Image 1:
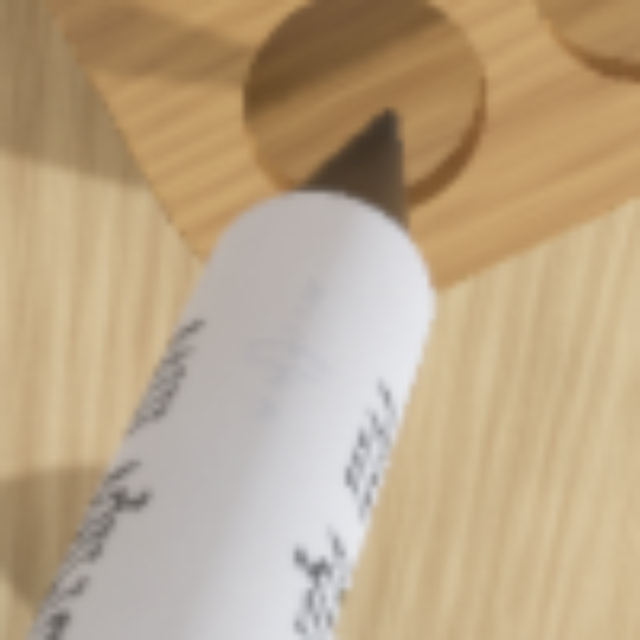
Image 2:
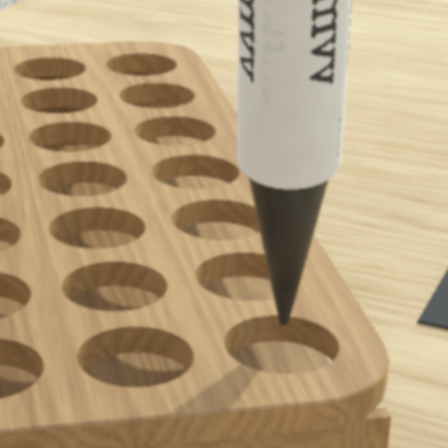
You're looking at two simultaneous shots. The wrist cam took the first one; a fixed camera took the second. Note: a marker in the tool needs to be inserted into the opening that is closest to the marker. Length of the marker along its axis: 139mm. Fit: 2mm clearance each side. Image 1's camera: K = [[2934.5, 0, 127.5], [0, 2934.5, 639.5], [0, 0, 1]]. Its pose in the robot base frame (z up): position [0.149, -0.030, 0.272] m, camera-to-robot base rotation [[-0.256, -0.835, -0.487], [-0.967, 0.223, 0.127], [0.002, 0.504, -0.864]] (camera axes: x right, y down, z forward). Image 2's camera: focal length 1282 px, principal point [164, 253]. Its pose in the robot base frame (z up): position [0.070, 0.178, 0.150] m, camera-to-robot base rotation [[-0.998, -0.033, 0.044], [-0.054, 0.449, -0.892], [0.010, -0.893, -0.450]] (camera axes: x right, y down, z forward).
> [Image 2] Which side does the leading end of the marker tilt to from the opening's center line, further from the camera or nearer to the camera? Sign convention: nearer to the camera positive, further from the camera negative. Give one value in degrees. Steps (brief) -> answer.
If it were straight, the marker would be seen about 60° from end-on
It's seen about 48° from end-on
Its tail end leans 60 - 48 = 12° nearer to the camera, so its leading end points further from the camera
Answer: -12

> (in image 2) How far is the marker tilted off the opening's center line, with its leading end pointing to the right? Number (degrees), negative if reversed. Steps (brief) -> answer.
Leading end at [283, 322]
50 mm back along its center line: [291, 92]
If it were straight, that would be at [299, 63]
The difference has a component of 6.0 px to the left
At about 6.13 px/mm, that's 6.0 / 6.13 = 1.0 mm
Its tail end leans asin(1.0 / 50) = 1° that way, so its leading end points to the right
Answer: 1

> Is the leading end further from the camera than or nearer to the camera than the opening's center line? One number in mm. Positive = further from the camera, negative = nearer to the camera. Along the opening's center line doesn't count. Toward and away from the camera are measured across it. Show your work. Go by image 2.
Image 2: leading end at [283, 322], opening at [281, 343]
Image 1: leading end at [389, 118], opening at [364, 106]
Let g be the gap along the axis, d the offset away from image 2's camera, and s the offset to the right in image 2
s ≈ 0.2 mm
In image 2 it looks 3.9 mm out along the axis: 0.86 g + 0.51 d = 3.9
In image 1 it looks 1.8 mm across the axis (right is positive): 1.0 d - 0.03 s = 1.8
Solving: g = 3.5 mm, d = 1.8 mm
Answer: 1.8

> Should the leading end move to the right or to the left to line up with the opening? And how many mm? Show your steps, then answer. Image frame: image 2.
Leading end at [283, 322], opening at [281, 343]
Gap along the axis ≈ 3.5 mm
Pushed straight in, it lands at [282, 338]
Its miss has a component of 1.0 px to the right
Scale that way ≈ 5.41 px/mm
Offset = 1.0 / 5.41 = 0.2 mm
Answer: 0.2 mm left

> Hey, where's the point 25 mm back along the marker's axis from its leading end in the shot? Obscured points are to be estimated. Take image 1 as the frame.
[342, 234]

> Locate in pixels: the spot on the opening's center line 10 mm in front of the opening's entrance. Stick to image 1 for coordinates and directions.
[373, 148]

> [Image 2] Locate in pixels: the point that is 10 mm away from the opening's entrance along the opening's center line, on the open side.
[284, 296]

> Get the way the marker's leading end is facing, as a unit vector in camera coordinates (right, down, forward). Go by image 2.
[0.03, 0.77, 0.63]

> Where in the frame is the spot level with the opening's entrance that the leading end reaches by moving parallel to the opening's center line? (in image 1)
[385, 104]
